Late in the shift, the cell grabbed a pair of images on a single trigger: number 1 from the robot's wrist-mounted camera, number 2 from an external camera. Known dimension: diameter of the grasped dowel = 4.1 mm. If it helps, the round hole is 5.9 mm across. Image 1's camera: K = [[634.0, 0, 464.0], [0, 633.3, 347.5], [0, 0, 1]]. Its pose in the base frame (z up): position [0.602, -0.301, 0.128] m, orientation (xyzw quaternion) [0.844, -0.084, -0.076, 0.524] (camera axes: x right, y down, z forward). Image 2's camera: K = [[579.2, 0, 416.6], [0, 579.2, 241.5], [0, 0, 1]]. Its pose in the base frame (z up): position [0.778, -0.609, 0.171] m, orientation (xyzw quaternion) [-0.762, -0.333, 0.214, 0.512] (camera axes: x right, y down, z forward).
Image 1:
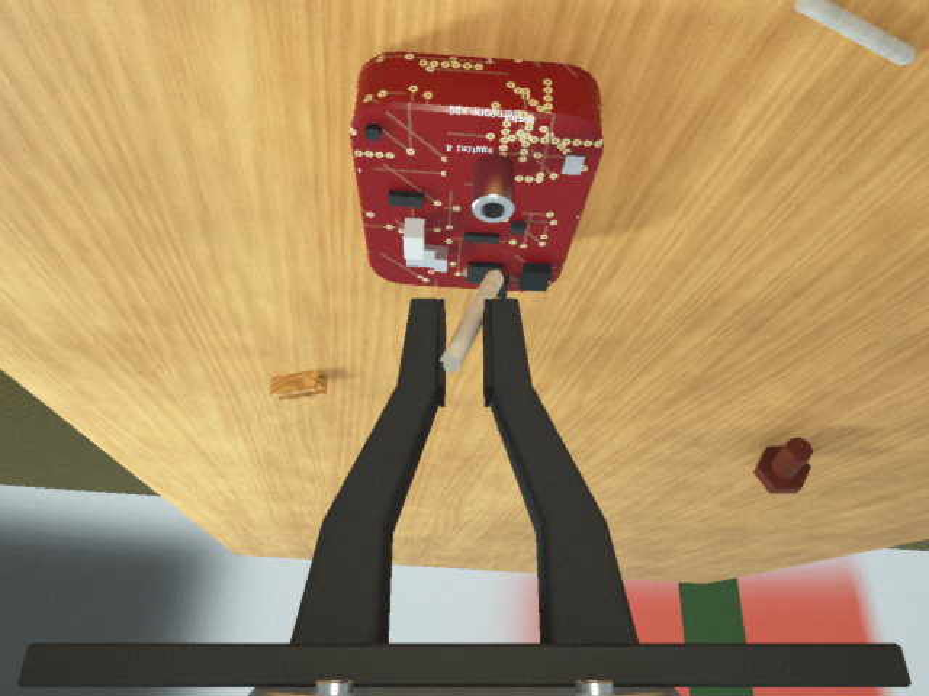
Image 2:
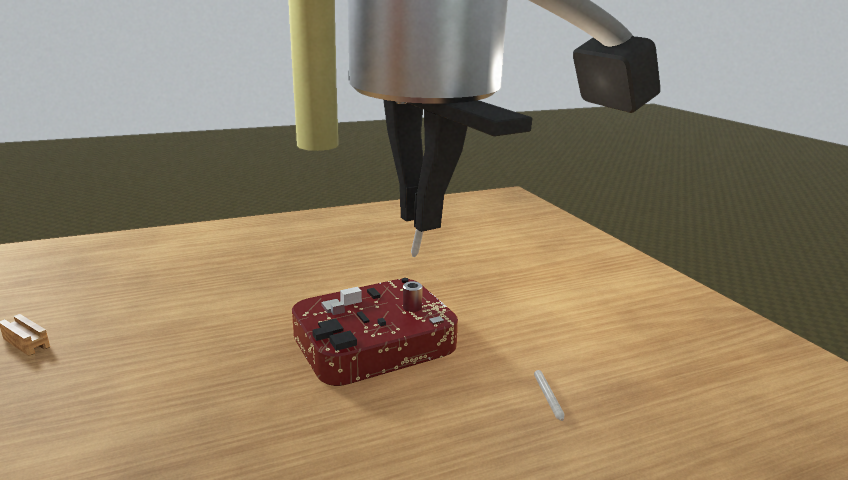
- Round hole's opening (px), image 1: (493, 210)
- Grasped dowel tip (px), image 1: (497, 272)
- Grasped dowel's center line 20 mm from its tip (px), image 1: (472, 321)
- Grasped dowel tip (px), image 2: (413, 257)
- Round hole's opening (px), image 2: (412, 285)
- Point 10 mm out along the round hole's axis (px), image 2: (413, 268)
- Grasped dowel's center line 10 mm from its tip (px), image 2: (418, 238)
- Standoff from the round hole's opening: 17.2 mm
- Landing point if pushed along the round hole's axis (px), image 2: (413, 286)
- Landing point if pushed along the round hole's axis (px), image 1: (499, 212)

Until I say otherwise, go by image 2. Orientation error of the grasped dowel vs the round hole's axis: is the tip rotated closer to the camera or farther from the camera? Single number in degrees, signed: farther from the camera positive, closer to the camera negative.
-27

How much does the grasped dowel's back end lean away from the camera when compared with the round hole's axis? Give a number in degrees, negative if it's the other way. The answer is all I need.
27

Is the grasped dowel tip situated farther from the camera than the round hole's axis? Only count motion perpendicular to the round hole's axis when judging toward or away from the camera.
No

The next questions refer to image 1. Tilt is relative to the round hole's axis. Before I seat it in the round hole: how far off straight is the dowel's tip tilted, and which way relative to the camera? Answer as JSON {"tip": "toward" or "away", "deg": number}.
{"tip": "away", "deg": 25}
